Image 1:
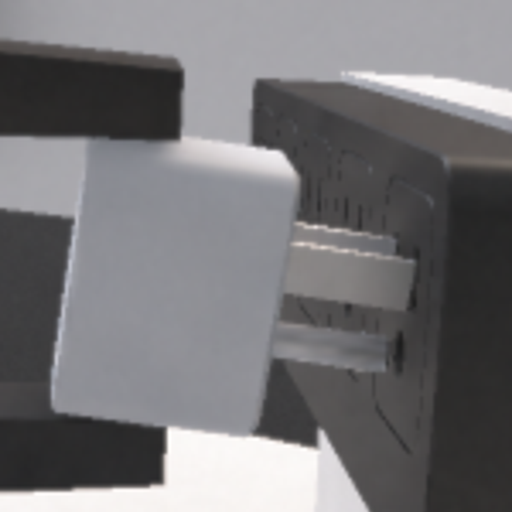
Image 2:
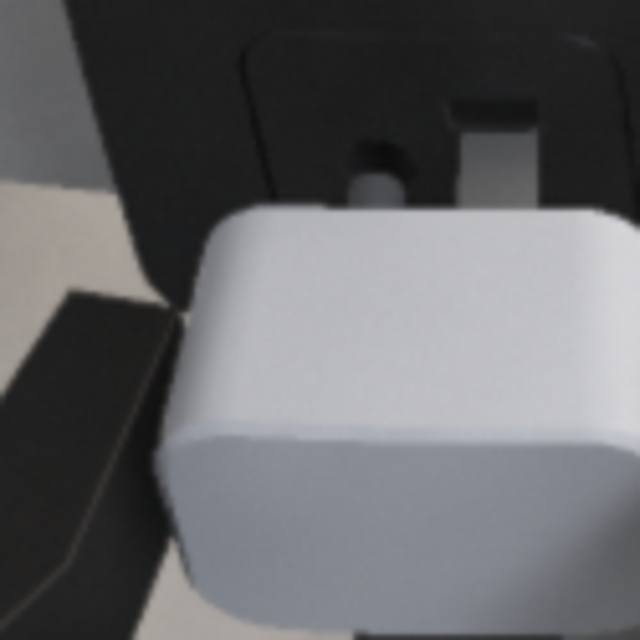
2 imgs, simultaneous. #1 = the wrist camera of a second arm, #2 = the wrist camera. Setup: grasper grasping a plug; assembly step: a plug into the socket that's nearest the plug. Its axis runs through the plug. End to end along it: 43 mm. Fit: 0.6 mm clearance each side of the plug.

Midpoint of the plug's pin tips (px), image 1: (395, 312)
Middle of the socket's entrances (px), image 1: (401, 309)
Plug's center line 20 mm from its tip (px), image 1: (244, 289)
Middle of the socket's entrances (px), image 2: (444, 169)
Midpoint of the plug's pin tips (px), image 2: (445, 190)
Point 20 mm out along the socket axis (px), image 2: (405, 317)
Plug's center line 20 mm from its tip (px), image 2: (434, 340)
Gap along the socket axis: 1.1 mm
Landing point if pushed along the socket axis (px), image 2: (447, 182)
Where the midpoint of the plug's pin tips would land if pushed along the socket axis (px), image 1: (404, 312)
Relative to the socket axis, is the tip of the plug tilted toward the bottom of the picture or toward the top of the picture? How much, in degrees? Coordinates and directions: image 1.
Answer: 6 degrees down
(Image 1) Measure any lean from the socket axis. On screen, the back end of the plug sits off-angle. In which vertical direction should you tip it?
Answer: Down
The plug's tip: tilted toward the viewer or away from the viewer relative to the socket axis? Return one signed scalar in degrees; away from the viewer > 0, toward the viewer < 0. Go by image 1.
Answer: 1
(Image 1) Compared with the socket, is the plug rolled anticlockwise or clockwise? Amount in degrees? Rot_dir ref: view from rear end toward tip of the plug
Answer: 4 degrees clockwise
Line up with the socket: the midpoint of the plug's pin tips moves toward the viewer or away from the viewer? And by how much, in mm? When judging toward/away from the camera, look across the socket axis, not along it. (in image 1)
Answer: 1.6 mm away
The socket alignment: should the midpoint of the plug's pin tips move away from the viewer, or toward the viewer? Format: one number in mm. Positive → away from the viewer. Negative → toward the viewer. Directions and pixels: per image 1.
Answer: 1.6
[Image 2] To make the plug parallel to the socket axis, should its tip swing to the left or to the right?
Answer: Right
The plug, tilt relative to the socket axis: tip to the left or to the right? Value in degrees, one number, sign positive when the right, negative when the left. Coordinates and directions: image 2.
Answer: -6
